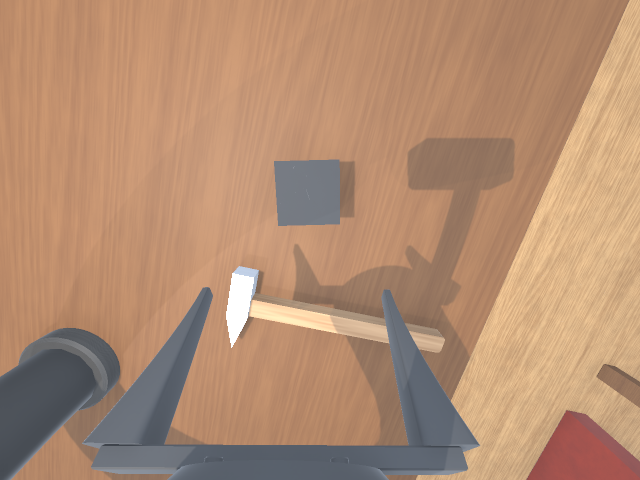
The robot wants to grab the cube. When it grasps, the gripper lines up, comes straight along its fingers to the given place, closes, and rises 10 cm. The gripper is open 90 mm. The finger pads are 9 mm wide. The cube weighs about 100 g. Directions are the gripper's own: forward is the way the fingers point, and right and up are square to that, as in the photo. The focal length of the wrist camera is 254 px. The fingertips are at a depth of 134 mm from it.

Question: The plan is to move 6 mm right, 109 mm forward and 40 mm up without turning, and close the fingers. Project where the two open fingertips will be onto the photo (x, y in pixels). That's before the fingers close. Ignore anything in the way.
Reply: (250, 134) and (374, 136)

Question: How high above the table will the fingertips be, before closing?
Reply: 45 mm

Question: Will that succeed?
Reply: No
